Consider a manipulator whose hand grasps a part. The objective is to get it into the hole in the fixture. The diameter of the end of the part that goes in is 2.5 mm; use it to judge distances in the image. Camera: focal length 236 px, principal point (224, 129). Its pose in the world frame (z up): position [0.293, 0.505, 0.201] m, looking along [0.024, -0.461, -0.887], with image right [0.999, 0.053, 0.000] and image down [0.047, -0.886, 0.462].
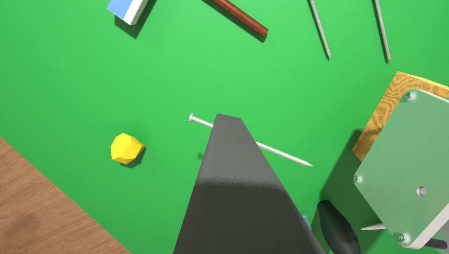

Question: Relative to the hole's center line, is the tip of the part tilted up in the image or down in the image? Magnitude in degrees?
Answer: 11° down
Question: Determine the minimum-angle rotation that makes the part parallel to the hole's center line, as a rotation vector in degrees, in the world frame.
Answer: [4, 21, 0]
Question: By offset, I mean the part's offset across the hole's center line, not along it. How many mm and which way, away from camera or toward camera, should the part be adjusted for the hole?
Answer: 3 mm toward the camera.
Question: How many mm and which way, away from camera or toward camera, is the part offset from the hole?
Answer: 3 mm away from the camera.
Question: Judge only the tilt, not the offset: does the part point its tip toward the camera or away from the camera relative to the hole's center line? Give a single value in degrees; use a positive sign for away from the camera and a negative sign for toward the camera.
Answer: -19
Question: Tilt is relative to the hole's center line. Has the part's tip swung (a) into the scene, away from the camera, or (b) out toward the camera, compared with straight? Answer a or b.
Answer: b
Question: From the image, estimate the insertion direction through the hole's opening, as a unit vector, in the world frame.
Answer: [0.98, -0.18, 0.00]
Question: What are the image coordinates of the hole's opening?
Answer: (421, 191)
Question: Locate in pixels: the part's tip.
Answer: (313, 166)
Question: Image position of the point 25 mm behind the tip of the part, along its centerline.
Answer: (267, 148)
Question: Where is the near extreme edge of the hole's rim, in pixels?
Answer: (426, 192)
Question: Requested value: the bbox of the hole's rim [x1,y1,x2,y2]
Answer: [416, 186, 426, 196]
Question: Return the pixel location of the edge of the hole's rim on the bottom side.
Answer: (420, 196)
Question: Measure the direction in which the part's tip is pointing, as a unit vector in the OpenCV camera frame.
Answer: [0.90, 0.36, -0.23]
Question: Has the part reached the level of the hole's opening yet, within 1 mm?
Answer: No
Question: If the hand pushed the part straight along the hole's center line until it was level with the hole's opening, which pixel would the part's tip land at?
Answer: (416, 187)
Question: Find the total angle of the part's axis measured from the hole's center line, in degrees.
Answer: 22
